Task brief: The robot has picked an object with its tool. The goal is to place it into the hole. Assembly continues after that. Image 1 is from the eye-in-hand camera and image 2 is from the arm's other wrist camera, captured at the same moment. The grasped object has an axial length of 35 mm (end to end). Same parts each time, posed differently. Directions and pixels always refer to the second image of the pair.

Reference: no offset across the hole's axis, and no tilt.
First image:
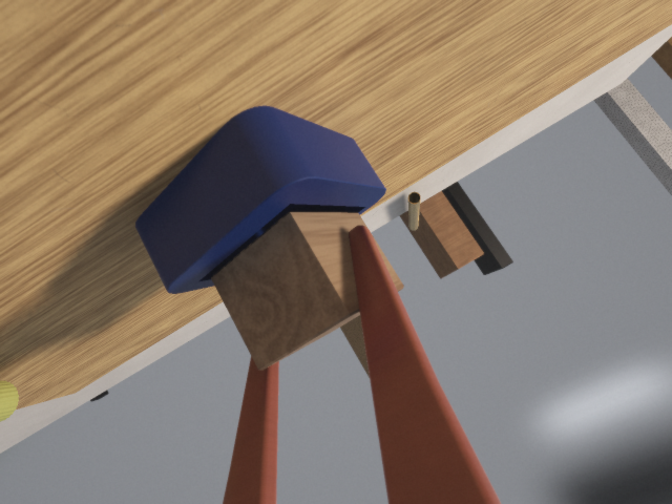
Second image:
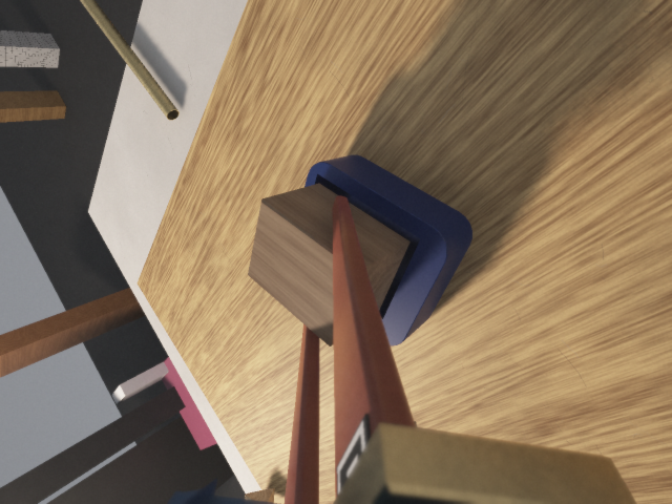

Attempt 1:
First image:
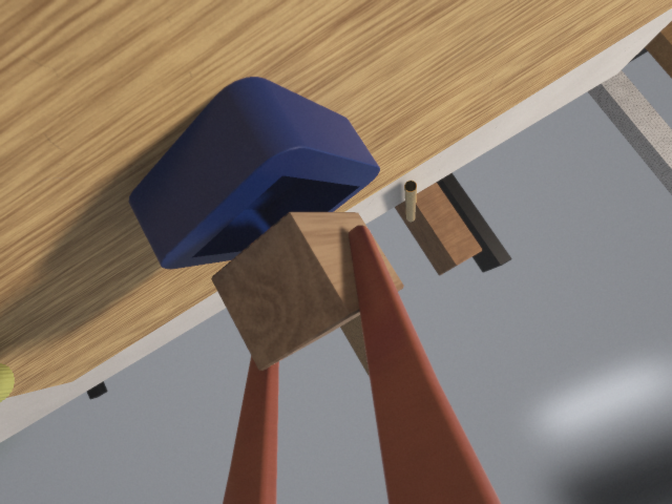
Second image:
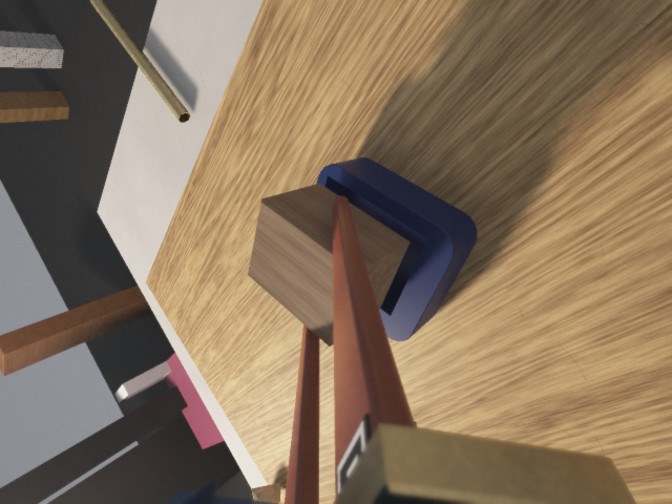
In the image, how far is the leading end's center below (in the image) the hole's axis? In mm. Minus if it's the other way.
-1
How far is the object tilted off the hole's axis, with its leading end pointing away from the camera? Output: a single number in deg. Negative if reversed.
0
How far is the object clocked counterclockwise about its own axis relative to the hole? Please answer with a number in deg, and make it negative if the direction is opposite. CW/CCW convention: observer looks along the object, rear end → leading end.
0
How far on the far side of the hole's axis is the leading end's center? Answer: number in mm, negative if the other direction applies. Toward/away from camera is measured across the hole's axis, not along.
-2
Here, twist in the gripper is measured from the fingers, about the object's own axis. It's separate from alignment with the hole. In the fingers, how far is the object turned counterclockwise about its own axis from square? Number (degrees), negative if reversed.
0
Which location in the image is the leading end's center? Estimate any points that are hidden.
[350, 246]
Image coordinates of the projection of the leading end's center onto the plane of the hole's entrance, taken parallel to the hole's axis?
[360, 241]
